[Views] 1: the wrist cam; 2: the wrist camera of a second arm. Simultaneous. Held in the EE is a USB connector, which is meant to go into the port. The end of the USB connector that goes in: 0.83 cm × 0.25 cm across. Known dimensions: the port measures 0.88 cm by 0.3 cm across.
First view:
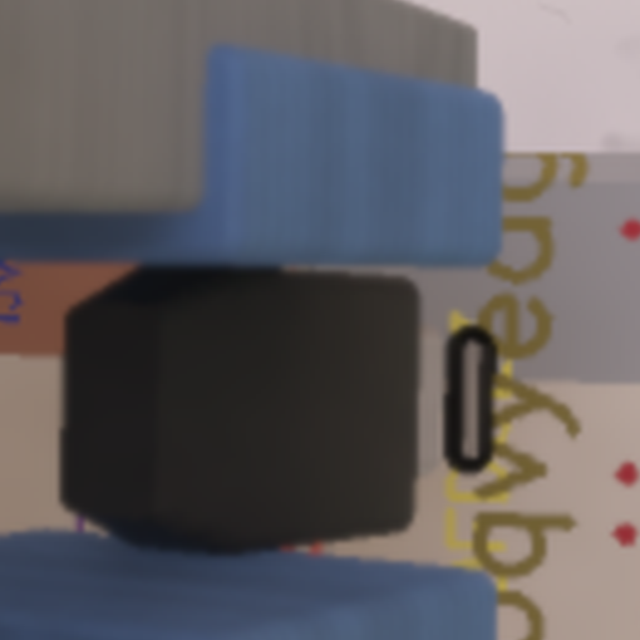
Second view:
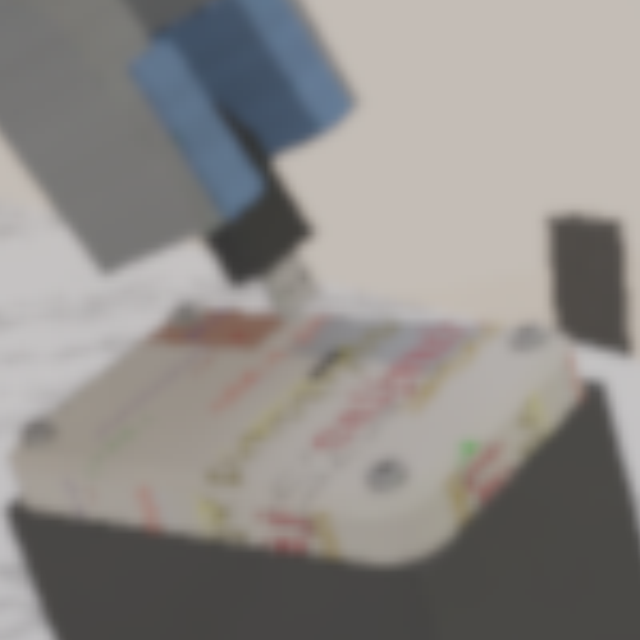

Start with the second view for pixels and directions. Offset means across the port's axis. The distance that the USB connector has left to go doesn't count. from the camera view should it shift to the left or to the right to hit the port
to the right
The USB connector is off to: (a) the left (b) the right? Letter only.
a
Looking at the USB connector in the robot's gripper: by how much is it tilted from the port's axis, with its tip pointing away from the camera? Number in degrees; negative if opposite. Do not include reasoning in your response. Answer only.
-13
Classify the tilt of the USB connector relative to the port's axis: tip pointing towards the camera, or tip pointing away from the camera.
Towards
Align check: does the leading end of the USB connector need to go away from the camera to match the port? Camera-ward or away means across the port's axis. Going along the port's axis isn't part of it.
No
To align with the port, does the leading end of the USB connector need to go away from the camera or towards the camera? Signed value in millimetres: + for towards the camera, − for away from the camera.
1
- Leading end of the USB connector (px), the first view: [423, 400]
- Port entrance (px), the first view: [469, 400]
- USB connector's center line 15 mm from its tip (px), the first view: [278, 404]
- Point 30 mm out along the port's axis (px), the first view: [382, 407]
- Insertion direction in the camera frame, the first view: [0.24, 0.05, 0.97]
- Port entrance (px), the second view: [329, 363]
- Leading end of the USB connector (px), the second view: [303, 306]
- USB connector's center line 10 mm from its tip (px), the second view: [263, 243]
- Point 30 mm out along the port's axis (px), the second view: [266, 161]
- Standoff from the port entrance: 9 mm
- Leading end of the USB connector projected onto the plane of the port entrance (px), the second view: [320, 363]
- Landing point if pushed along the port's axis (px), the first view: [446, 398]
